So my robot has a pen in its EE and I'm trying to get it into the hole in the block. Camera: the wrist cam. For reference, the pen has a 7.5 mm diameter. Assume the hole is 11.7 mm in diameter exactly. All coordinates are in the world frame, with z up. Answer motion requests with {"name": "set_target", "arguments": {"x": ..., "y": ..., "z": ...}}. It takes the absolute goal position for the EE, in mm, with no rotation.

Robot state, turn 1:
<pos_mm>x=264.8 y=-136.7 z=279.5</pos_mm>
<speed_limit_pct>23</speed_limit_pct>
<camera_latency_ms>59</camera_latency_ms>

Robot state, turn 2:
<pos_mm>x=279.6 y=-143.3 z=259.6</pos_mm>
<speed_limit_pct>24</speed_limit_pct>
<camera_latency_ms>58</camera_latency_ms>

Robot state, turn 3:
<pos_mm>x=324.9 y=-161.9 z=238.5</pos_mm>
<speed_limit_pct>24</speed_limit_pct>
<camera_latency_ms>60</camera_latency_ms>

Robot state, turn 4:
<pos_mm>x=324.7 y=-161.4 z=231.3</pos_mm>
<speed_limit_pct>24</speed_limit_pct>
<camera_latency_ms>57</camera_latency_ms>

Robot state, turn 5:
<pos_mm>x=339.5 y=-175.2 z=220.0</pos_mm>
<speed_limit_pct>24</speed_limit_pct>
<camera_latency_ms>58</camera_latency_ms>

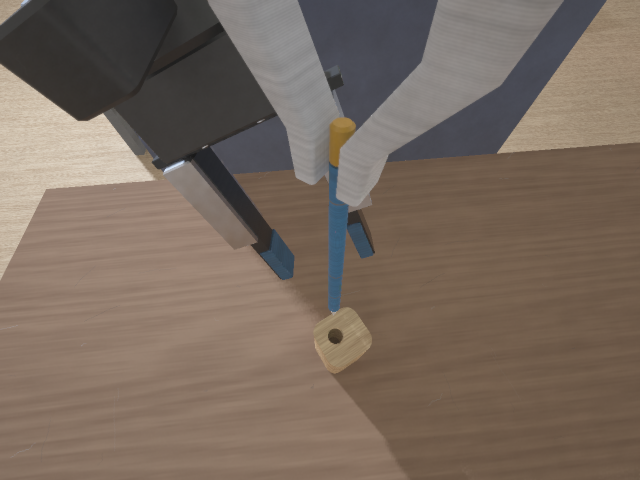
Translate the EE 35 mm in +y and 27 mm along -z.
{"name": "set_target", "arguments": {"x": 339.5, "y": -140.2, "z": 193.0}}
